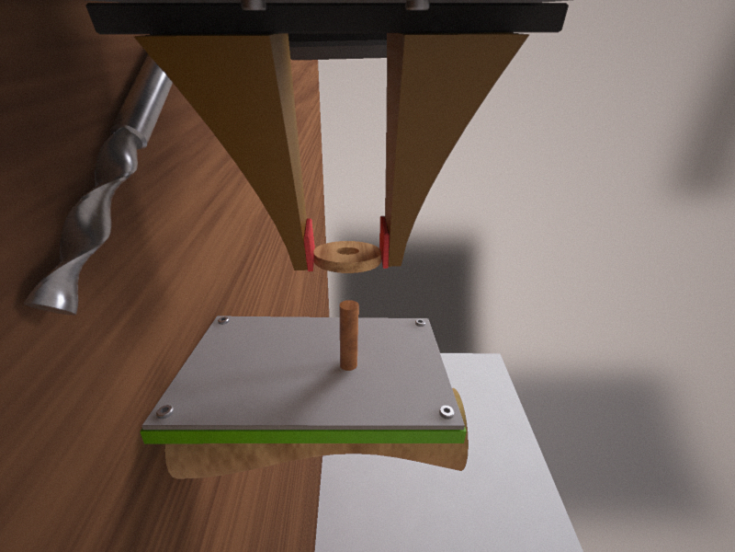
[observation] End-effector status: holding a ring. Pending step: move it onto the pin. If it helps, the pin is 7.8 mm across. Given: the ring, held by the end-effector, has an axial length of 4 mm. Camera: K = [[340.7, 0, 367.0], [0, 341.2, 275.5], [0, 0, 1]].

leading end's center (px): (347, 260)
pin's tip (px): (349, 304)
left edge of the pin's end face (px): (339, 304)
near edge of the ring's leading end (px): (347, 273)
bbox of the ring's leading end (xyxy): [314, 250, 381, 273]
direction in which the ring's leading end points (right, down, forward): [-0.02, 0.92, 0.39]
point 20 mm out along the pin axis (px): (349, 259)
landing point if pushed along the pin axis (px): (347, 297)
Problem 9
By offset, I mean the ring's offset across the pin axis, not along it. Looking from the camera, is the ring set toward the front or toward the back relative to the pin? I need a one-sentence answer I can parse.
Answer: It is set toward the back.
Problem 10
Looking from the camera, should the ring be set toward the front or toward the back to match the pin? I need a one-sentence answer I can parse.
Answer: It should be set toward the front.
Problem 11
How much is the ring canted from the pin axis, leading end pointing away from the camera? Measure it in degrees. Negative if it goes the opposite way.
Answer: -3
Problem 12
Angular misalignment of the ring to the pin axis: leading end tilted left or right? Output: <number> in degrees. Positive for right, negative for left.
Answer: 0
